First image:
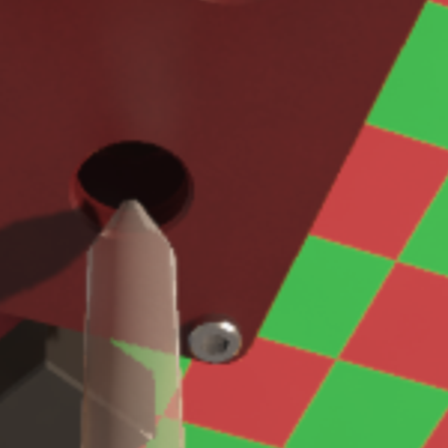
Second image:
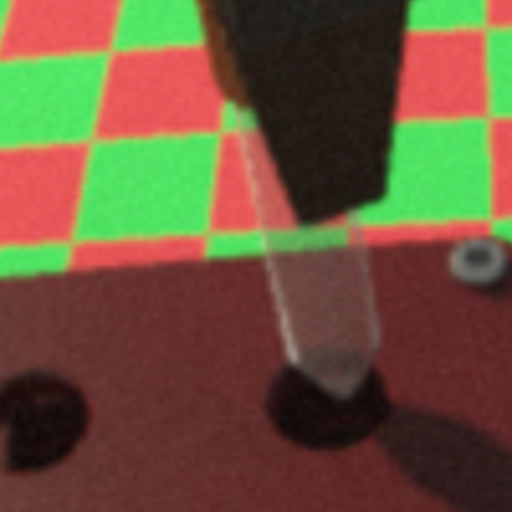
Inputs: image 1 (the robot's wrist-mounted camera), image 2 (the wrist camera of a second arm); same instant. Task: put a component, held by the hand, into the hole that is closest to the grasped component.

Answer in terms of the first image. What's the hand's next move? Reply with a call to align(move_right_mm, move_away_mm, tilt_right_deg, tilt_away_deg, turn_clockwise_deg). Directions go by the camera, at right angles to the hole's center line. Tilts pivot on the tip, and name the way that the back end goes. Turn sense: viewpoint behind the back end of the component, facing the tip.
align(0.1, -1.7, 0, 0, 0)
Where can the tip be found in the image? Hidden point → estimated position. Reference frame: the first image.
[130, 208]
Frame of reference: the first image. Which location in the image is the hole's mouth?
[131, 191]
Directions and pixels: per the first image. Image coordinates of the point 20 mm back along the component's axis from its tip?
[131, 333]
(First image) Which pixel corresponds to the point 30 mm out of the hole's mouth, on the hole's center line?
[133, 388]
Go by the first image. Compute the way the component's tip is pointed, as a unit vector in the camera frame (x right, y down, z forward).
[0.00, -0.45, 0.89]
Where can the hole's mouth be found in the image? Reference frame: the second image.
[330, 398]
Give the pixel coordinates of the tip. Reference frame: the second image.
[343, 388]
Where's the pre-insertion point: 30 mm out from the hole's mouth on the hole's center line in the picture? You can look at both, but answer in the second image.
[291, 219]
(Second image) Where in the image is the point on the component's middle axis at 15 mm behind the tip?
[326, 305]
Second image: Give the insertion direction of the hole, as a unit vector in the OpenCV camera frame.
[-0.01, 0.58, 0.82]
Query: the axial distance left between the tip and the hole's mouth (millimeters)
1.0
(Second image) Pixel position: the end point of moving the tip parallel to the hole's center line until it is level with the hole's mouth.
[344, 393]
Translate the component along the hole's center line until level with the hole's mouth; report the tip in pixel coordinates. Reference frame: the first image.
[130, 203]
